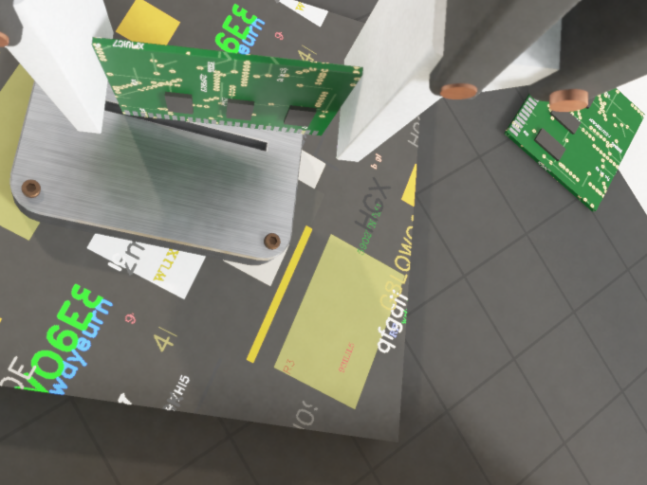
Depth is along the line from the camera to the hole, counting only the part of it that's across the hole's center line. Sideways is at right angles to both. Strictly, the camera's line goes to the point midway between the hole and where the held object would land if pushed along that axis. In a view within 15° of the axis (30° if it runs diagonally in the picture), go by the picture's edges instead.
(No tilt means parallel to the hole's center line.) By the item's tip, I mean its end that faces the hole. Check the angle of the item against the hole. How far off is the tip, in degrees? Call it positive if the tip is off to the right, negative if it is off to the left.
+9°
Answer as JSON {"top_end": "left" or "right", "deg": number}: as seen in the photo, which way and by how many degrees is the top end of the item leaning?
{"top_end": "left", "deg": 9}
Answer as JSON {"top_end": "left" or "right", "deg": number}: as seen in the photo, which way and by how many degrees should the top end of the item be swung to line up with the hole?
{"top_end": "right", "deg": 9}
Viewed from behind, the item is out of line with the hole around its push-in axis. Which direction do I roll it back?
Clockwise
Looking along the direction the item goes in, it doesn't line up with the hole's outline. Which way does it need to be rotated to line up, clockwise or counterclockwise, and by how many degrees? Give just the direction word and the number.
clockwise 4
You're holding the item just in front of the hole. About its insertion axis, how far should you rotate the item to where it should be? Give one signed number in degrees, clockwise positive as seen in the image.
+4°
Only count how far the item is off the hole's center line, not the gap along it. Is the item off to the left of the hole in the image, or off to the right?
It's off to the right.
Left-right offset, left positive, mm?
-11.2 mm
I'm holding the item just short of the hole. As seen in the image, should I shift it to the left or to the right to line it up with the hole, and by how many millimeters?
To the left, 11.2 mm
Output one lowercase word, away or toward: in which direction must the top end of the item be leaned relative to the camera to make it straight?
away
